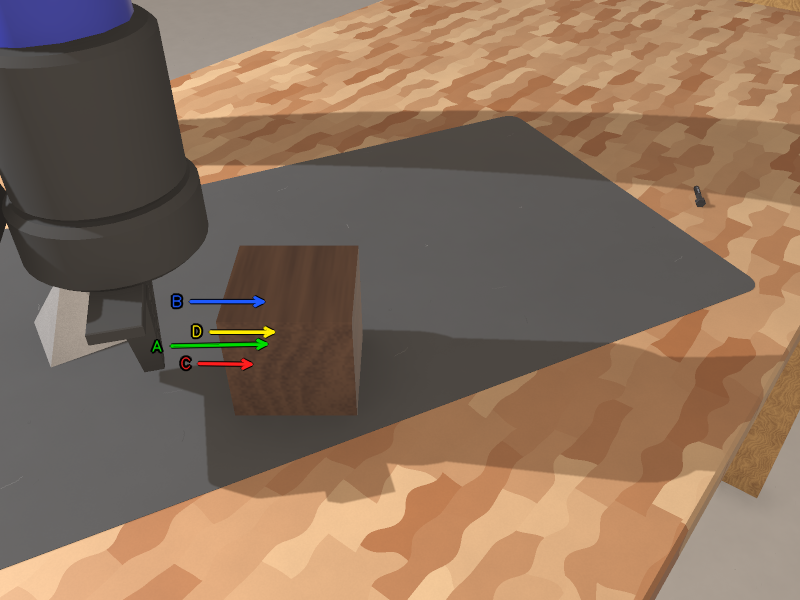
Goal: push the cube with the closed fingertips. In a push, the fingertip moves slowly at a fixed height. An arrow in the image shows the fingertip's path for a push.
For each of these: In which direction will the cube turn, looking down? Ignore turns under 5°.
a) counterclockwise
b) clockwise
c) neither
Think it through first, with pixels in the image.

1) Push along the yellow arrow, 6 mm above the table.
Center of mass: (297, 329)
Path: (210, 331) to (273, 332)
Looking along the push, its line passes 27 mm left of the center of mass.
Pushing on the left turns it clockwise.
Answer: b
